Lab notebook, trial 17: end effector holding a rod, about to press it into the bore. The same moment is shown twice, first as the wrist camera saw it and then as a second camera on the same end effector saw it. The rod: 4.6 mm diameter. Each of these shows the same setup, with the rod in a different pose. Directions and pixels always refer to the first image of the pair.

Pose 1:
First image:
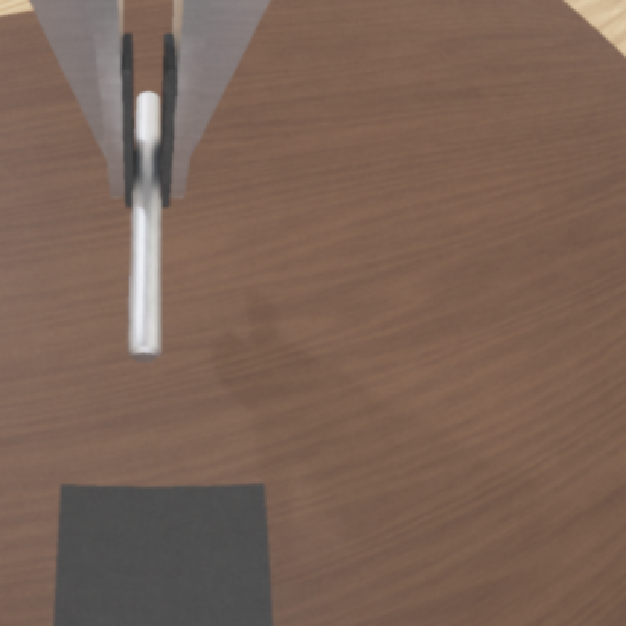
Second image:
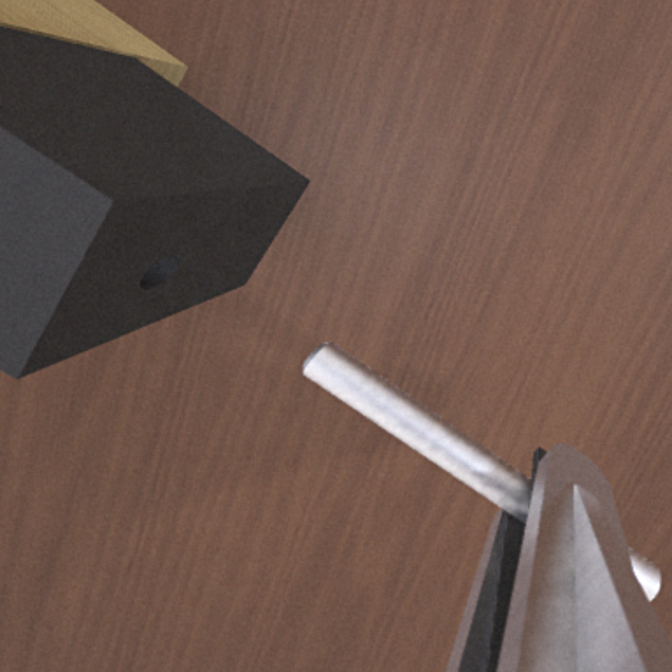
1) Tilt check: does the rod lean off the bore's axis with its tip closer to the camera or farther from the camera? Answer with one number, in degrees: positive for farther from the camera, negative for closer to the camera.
1
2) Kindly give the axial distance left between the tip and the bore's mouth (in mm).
19.8

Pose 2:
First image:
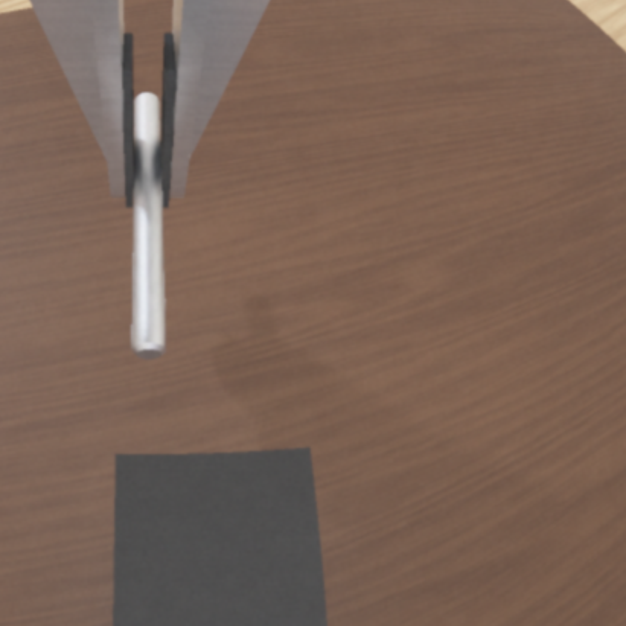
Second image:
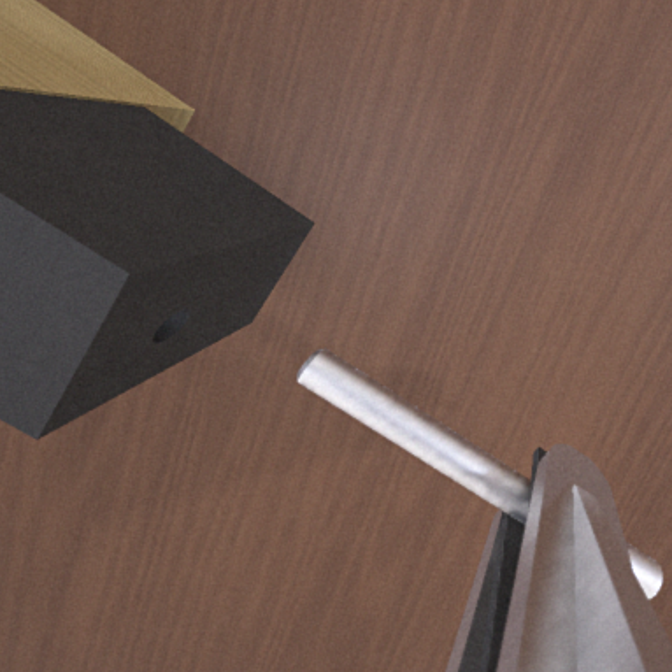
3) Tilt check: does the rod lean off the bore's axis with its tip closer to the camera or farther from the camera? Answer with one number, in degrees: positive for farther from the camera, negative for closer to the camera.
0
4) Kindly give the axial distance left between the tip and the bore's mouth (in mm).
16.1

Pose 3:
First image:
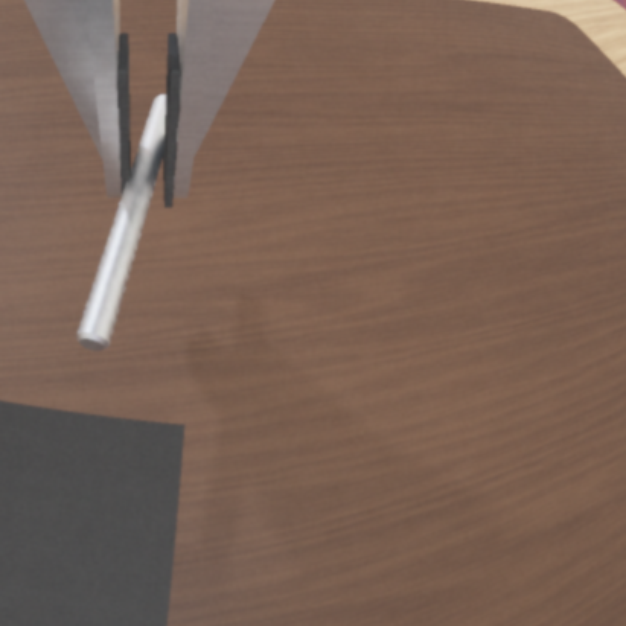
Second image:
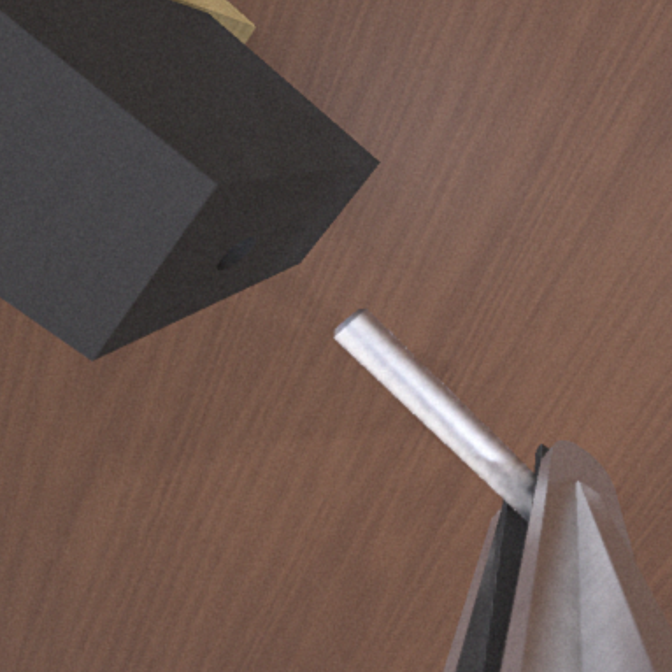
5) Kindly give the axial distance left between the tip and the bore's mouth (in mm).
13.5
